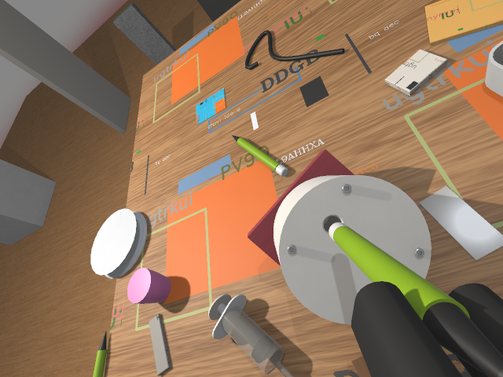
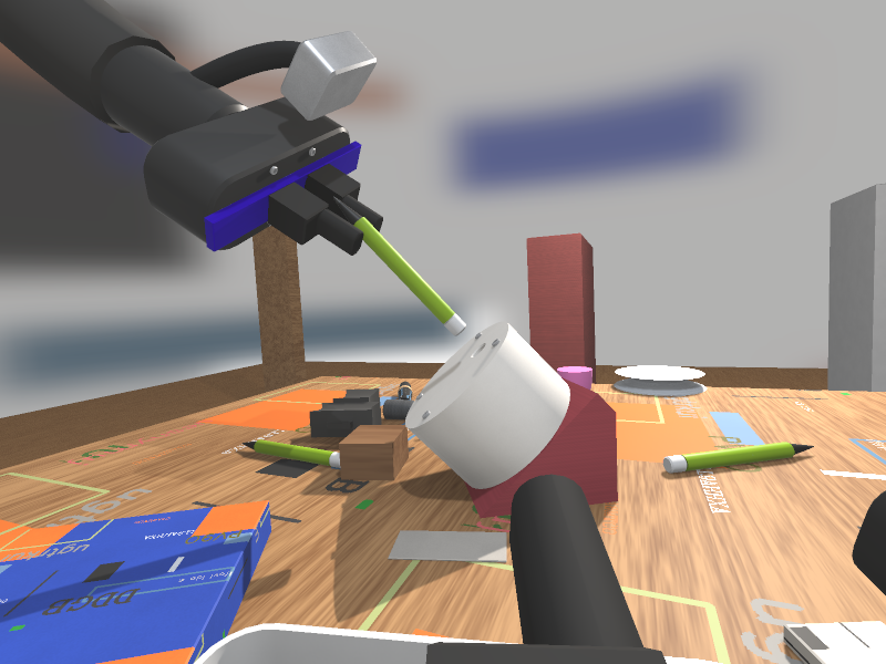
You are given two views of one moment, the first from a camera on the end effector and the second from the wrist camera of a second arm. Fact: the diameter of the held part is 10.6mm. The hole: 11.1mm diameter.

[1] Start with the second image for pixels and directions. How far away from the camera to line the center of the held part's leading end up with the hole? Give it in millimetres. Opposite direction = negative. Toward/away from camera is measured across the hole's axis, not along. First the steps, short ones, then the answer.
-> The second image: leading end at (461, 331), hole at (478, 350)
The first image: leading end at (338, 231), hole at (333, 225)
Let g be the gap along the axis, d the offset away from the second image's camera, and s the offset downward in the second image
s ≈ -0.8 mm
In the second image it looks 16.3 mm out along the axis: 0.97 g + 0.23 d = 16.3
In the first image it looks 1.5 mm across the axis (down is positive): 0.97 d + 0.23 s = 1.5
Solving: g = 16.4 mm, d = 1.7 mm
Answer: -1.7
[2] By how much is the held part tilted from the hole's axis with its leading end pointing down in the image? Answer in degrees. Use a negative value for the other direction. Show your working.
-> Leading end at (461, 331)
50 mm back along its center line: (406, 274)
If it were straight, that would be at (405, 275)
The difference has a component of 2.2 px up in the image
At about 1.6 px/mm, that's 2.2 / 1.6 = 1.4 mm
Its rear end leans asin(1.4 / 50) = 2° that way, so its leading end points down in the image
Answer: 2
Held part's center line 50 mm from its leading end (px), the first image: (371, 259)
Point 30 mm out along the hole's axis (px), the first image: (349, 235)
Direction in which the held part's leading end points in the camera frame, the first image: [0.07, -0.06, 1.00]
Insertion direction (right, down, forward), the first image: [0.02, -0.04, 1.00]
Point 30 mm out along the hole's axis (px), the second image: (445, 317)
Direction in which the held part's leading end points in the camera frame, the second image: [0.69, 0.72, 0.11]
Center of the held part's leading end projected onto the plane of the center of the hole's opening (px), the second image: (478, 349)
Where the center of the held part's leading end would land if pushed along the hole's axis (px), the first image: (330, 226)
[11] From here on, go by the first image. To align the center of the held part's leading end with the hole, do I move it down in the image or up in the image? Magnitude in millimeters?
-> Up, 0.6 mm
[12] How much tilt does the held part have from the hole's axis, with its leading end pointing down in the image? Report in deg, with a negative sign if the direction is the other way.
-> -1
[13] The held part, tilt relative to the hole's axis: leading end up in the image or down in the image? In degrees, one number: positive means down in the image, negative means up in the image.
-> -1
